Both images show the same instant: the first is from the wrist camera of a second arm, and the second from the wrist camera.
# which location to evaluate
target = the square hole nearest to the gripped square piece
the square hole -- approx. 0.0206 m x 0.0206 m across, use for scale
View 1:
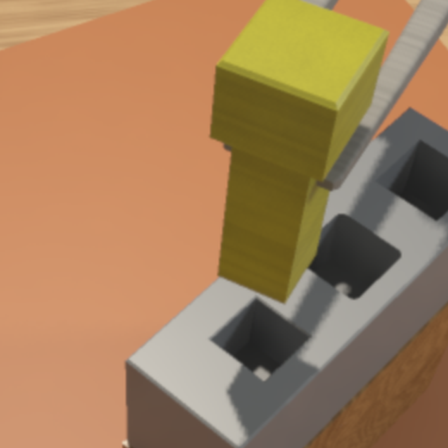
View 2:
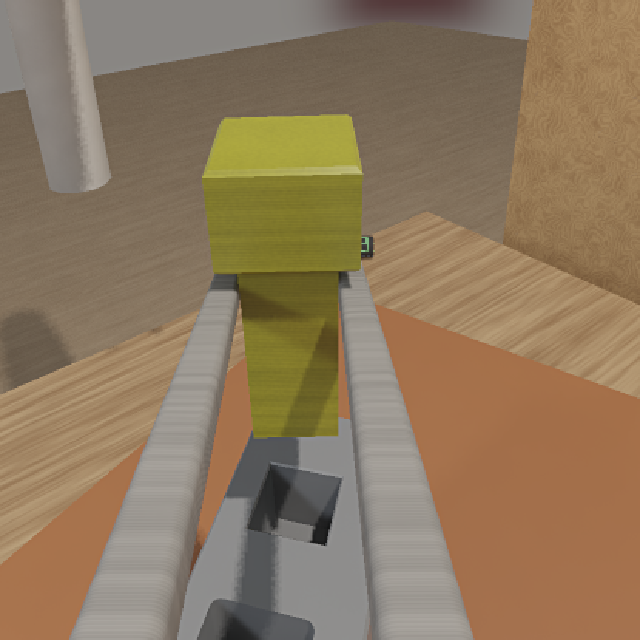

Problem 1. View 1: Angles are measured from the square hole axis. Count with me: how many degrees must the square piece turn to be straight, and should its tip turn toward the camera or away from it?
3 degrees, away from the camera.
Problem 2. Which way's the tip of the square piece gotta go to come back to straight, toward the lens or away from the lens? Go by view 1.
Away
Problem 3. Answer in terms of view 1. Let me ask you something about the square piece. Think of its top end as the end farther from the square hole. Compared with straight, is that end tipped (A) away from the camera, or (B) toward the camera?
A
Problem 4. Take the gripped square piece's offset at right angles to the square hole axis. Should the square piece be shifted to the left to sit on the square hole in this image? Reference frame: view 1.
No
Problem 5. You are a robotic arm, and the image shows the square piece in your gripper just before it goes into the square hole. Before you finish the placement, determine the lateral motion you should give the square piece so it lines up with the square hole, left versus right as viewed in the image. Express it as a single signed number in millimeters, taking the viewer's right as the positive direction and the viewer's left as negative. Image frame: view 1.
+1.6 mm
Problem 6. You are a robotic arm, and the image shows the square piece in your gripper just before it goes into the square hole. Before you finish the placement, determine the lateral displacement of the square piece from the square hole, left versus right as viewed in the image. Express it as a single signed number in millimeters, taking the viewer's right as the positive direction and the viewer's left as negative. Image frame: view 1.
-1.6 mm
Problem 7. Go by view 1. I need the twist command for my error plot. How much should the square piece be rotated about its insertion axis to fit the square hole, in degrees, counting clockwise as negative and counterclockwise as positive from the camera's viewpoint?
-14°
